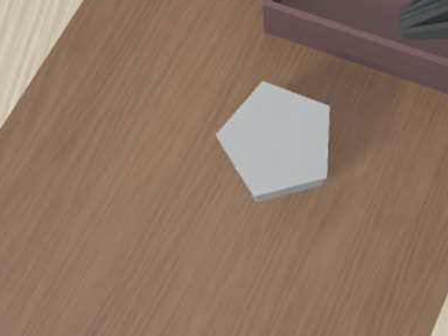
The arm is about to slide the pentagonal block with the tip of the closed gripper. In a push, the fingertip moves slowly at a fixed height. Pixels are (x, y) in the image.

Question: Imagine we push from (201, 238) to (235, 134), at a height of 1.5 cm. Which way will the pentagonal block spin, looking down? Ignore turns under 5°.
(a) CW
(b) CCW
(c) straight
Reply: a
